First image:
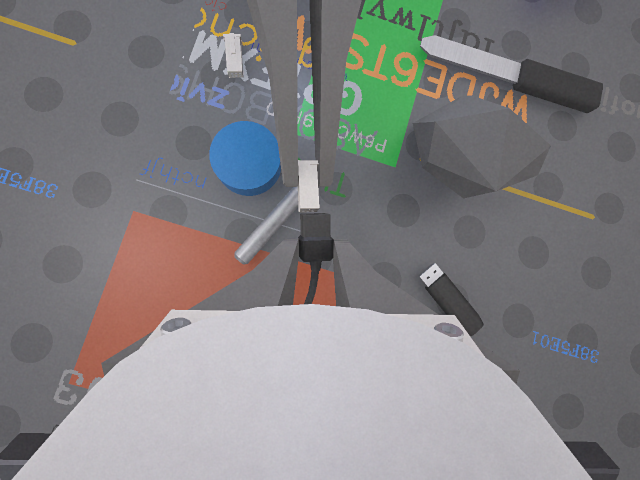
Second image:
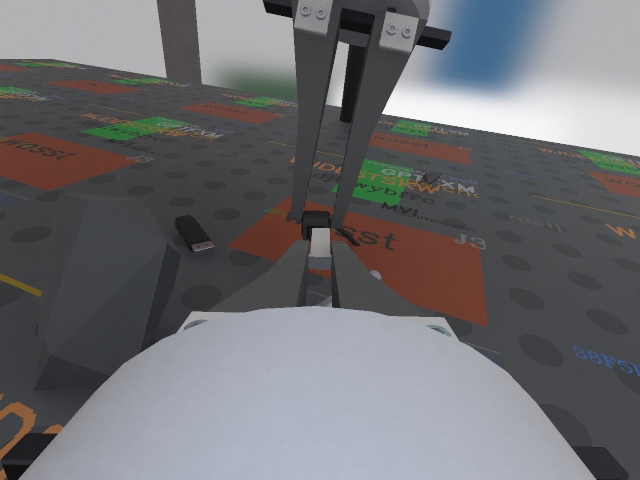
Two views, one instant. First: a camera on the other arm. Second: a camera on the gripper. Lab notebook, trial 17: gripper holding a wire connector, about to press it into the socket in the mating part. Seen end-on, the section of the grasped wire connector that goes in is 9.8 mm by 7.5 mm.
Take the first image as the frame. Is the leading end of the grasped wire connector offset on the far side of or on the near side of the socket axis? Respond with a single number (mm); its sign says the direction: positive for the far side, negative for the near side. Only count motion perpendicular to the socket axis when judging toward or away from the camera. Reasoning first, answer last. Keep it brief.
The first image: tip at (308, 210), socket at (315, 213)
The second image: tip at (321, 233), socket at (315, 232)
Let g be the gap along the axis, d the offset away from the first image's camera, and s the offset to the right in the first image
s ≈ -3.1 mm
In the first image it looks 1.8 mm out along the axis: 1.0 g + 0.06 d = 1.8
In the second image it looks 0.1 mm out along the axis: 0.29 g + 0.95 d - 0.09 s = 0.1
Solving: g = 1.8 mm, d = -0.8 mm
=> -0.8
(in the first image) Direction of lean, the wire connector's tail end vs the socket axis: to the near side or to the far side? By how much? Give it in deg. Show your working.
If it were straight, the wire connector would be seen about 87° from end-on
It's seen about 105° from end-on
Its tail end leans 105 - 87 = 18° to the far side, so its tip points to the near side
=> 18° to the far side
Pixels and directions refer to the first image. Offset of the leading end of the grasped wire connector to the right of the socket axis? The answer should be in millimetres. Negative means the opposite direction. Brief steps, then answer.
Tip at (308, 210), socket at (315, 213)
Gap along the axis ≈ 1.8 mm
Pushed straight in, it lands at (309, 214)
Its miss has a component of 6.0 px left
Scale that way ≈ 1.93 px/mm
Offset = 6.0 / 1.93 = 3.1 mm
=> -3.1
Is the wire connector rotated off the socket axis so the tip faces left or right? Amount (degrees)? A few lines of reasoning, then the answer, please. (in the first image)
Tip at (308, 210)
20 mm back along its center line: (306, 173)
If it were straight, that would be at (308, 170)
The difference has a component of 1.6 px left
At about 1.93 px/mm, that's 1.6 / 1.93 = 0.8 mm
Its tail end leans asin(0.8 / 20) = 2° that way, so its tip points right
=> 2° right
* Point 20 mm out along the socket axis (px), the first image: (314, 174)
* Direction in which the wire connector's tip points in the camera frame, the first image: [0.06, 0.98, -0.17]
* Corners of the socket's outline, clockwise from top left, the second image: (306, 225), (324, 226), (324, 239), (306, 239)
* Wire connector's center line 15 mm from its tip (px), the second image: (320, 249)
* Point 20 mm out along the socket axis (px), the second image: (314, 244)
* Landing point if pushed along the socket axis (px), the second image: (321, 232)
